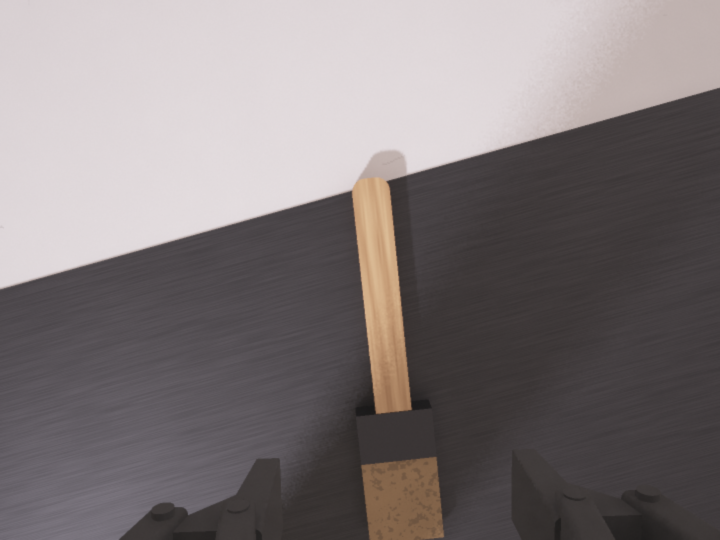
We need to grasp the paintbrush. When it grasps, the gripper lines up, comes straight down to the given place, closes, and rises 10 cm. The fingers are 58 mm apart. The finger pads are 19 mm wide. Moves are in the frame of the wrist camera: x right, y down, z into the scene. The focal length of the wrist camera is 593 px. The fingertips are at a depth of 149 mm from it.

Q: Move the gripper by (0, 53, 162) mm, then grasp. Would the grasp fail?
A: Yes.

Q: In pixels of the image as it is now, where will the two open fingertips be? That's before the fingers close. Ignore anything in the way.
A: (322, 478) and (432, 474)

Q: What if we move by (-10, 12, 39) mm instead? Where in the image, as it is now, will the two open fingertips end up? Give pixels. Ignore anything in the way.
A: (266, 484) and (449, 478)

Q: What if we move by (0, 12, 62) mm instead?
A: (304, 460) and (467, 455)
